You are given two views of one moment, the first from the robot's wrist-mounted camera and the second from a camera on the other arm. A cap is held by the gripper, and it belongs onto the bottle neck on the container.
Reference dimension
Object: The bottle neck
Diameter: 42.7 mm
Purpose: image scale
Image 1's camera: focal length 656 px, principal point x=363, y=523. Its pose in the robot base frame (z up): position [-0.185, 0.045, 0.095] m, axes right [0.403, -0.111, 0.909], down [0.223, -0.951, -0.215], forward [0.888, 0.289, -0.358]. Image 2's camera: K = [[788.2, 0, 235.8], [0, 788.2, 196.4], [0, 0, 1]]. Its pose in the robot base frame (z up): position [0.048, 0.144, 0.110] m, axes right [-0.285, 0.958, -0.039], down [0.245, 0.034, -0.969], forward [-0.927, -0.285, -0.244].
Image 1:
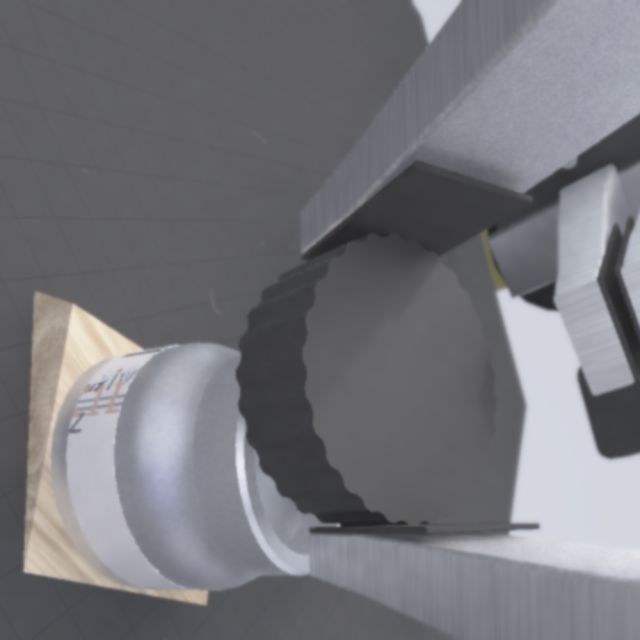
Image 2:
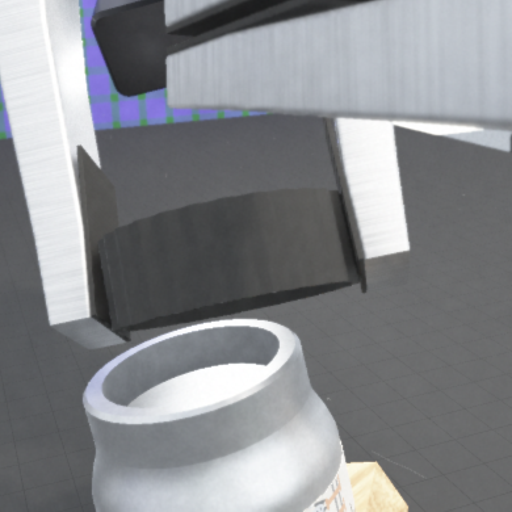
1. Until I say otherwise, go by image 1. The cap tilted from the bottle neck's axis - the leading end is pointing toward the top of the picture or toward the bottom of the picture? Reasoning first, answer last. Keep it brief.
Leading end at x=345, y=397
10 mm back along its center line: x=385, y=388
If it were straight, that would be at x=396, y=391
The difference has a component of 3.0 px toward the top of the picture
At about 5.83 px/mm, that's 3.0 / 5.83 = 0.5 mm
Its rear end leans asin(0.5 / 10) = 3° that way, so its leading end points toward the bottom of the picture
So: Down

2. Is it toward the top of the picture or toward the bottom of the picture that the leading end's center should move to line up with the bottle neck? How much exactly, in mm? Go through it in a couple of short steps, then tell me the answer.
Leading end at x=345, y=397, bottle neck at x=305, y=462
Gap along the axis ≈ 8.8 mm
Pushed straight on, it lands at x=303, y=402
Its miss has a component of 60.4 px toward the top of the picture
Scale that way ≈ 5.35 px/mm
Offset = 60.4 / 5.35 = 11.3 mm
So: Down, 11.3 mm

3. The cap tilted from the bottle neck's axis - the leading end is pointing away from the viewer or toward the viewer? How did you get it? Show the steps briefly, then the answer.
If it were straight, the cap would be seen about 65° from end-on
It's seen about 44° from end-on
Its rear end leans 65 - 44 = 21° toward the viewer, so its leading end points away from the viewer
So: Away
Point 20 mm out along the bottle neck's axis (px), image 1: x=405, y=455
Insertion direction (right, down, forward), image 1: [-0.91, 0.02, 0.41]
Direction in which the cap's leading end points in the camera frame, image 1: [-0.70, 0.01, 0.71]
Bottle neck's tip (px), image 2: x=190, y=362
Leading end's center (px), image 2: x=237, y=307
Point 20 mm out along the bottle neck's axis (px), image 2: x=165, y=264
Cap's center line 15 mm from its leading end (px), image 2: x=222, y=230
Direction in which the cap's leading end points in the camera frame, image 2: [0.20, 0.96, -0.19]
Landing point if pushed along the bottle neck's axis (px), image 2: x=248, y=350

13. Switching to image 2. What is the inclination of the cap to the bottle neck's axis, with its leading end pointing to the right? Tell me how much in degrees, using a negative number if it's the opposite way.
-3

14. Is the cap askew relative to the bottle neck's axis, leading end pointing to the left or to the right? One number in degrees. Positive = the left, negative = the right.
3
